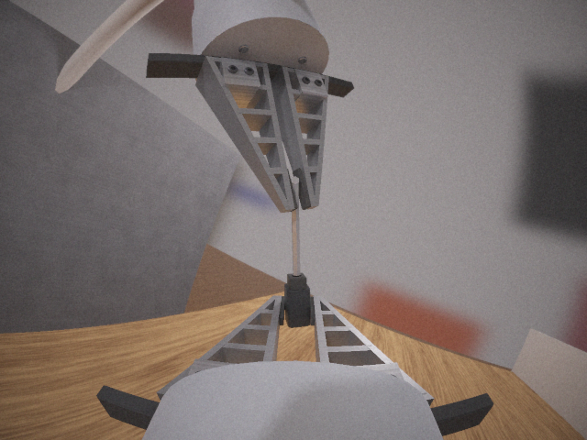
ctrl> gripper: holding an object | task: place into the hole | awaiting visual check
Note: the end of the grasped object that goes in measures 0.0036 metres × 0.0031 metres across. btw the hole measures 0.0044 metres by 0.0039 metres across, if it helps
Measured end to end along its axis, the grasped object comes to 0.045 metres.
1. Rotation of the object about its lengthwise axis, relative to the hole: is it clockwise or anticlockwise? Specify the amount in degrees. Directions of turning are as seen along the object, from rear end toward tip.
Can't tell exactly from this view: somewhere between 35° clockwise and 24° anticlockwise. I'd look again from closer, or from another side.
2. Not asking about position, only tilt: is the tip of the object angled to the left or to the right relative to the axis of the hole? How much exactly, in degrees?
0°
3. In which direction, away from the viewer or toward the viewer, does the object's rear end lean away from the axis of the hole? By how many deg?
0°
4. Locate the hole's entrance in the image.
(296, 275)
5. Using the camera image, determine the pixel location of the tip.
(296, 275)
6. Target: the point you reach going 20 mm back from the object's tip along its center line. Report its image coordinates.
(295, 231)
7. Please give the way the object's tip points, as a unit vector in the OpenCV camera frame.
[0.02, 1.00, 0.09]
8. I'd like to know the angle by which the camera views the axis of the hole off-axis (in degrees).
73°
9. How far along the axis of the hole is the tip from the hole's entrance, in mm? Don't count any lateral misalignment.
0.2 mm
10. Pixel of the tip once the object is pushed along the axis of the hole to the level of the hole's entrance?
(296, 275)
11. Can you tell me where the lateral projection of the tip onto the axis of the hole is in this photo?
(296, 275)
